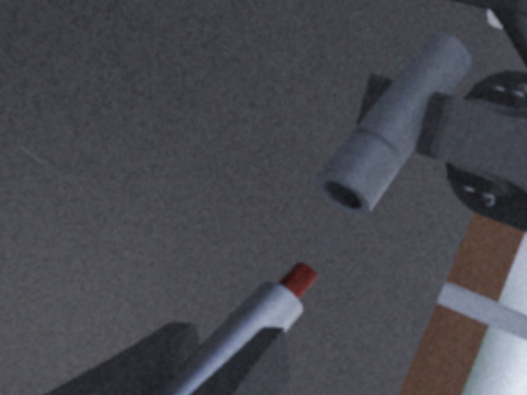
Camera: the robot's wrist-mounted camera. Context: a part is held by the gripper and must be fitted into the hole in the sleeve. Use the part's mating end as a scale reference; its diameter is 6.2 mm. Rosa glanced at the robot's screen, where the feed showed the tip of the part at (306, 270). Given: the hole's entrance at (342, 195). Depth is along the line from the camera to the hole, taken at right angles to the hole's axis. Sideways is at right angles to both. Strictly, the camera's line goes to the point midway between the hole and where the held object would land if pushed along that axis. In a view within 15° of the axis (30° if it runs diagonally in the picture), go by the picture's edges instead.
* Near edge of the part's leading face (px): (310, 266)
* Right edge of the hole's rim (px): (359, 206)
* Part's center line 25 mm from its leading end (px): (230, 354)
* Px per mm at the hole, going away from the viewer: 2.3
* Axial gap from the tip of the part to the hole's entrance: 0.0020 m
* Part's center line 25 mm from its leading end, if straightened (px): (238, 364)
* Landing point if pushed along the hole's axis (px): (311, 264)
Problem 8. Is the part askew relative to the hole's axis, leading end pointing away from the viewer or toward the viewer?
Away
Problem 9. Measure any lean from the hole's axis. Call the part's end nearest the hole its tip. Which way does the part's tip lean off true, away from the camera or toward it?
Away
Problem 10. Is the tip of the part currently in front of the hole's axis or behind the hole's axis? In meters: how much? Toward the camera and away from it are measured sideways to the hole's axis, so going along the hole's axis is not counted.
Behind, 0.0463 m
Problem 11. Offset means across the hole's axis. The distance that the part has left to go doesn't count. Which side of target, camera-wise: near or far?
Far.
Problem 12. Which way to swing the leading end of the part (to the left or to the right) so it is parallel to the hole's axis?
Left
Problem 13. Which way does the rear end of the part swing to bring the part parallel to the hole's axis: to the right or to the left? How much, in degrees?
Right, 6°
